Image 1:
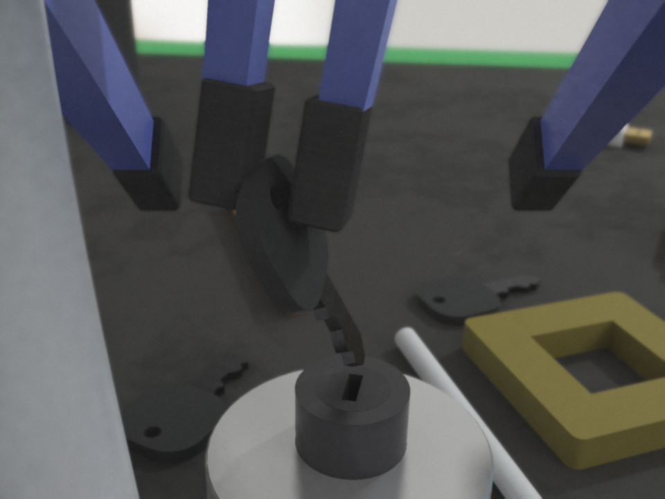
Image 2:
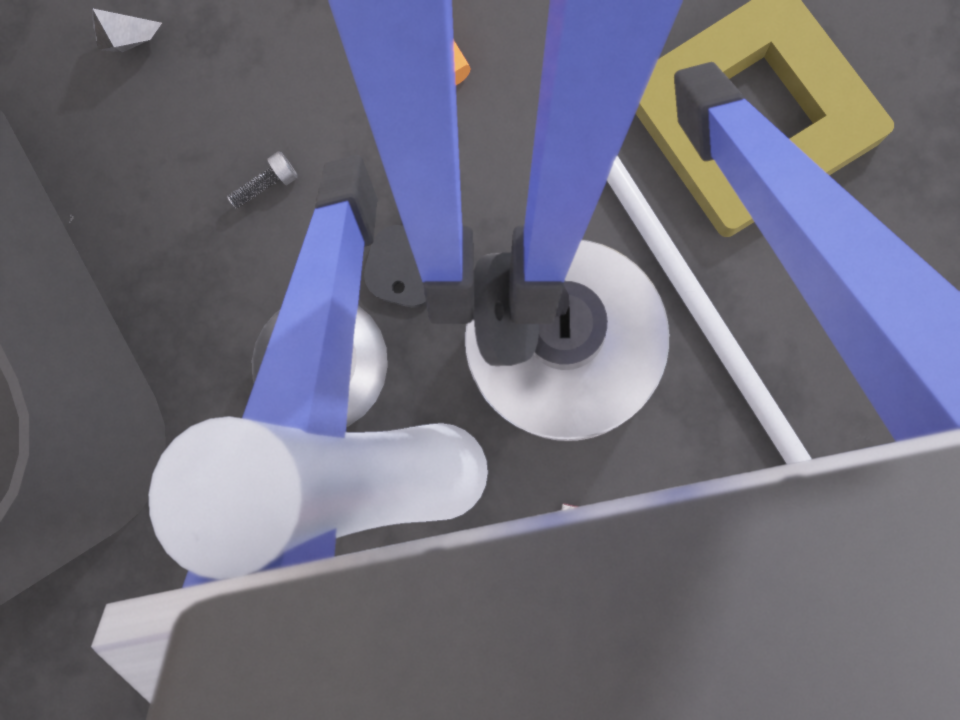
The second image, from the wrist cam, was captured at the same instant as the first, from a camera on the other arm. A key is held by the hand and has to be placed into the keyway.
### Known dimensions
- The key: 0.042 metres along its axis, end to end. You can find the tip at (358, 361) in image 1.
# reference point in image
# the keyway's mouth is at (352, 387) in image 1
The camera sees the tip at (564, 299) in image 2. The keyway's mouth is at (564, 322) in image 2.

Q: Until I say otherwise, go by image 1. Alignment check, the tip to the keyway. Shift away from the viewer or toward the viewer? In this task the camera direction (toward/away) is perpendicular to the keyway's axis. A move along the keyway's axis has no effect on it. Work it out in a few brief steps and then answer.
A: Tip at (358, 361), keyway at (352, 387)
Gap along the axis ≈ 2.2 mm
Pushed straight in, it lands at (358, 371)
Its miss has a component of 16.5 px away from the viewer
Scale that way ≈ 3.26 px/mm
Offset = 16.5 / 3.26 = 5.1 mm
Final answer: toward

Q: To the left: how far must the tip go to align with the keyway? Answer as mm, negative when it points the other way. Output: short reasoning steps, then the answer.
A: Tip at (358, 361), keyway at (352, 387)
Gap along the axis ≈ 2.2 mm
Pushed straight in, it lands at (358, 371)
Its miss has a component of 5.0 px to the right
Scale that way ≈ 5.5 px/mm
Offset = 5.0 / 5.5 = 0.9 mm
Final answer: 0.9

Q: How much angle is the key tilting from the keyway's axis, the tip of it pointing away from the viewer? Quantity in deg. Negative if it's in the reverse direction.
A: 11
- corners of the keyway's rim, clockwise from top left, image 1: (349, 373), (363, 375), (355, 401), (341, 399)
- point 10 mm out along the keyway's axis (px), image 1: (354, 340)
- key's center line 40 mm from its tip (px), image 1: (260, 189)
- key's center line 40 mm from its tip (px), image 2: (486, 312)
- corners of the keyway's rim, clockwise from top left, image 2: (559, 306), (569, 306), (570, 338), (559, 338)
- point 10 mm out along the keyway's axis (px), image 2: (564, 315)
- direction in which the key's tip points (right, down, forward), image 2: [0.48, -0.13, 0.87]
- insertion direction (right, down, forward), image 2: [0.12, 0.12, 0.99]
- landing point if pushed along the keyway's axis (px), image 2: (564, 301)

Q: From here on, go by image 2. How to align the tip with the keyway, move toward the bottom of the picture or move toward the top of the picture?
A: down

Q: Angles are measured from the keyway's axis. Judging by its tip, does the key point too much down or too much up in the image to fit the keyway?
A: up

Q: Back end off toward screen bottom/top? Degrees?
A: Toward screen bottom, 13°
